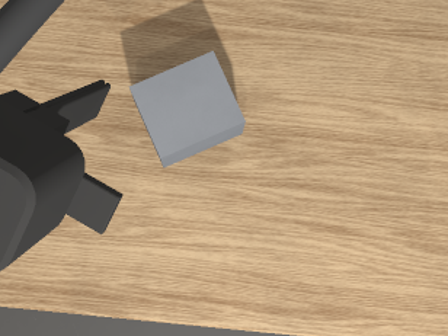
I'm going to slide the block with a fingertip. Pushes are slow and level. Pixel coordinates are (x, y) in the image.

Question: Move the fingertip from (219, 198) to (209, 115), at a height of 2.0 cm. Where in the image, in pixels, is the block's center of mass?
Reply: (187, 111)

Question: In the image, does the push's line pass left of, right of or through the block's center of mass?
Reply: Right of it

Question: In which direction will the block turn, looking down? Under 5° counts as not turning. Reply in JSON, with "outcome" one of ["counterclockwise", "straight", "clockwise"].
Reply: {"outcome": "counterclockwise"}
